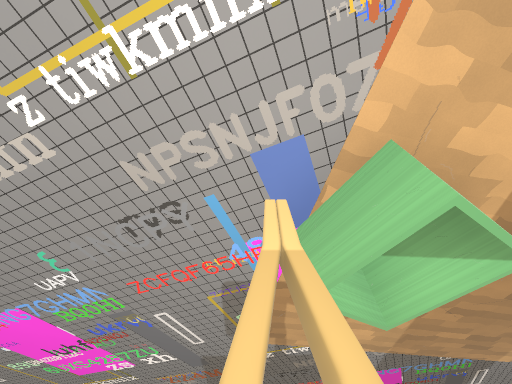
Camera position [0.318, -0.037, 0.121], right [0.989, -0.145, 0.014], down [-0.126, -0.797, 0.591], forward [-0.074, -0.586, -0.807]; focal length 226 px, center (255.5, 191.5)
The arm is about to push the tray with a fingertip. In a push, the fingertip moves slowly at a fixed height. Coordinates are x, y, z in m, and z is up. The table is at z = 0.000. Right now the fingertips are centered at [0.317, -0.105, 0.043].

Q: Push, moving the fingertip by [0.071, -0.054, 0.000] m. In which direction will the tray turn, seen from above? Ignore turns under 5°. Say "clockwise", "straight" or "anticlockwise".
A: straight

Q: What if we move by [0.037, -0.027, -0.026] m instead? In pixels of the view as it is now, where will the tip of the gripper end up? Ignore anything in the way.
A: [336, 208]

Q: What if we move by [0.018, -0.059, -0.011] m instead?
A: [310, 264]

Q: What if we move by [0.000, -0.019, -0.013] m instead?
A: [276, 221]

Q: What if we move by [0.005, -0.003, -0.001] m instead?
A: [286, 212]

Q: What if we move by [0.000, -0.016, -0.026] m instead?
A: [273, 201]

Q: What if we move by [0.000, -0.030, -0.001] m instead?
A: [280, 251]
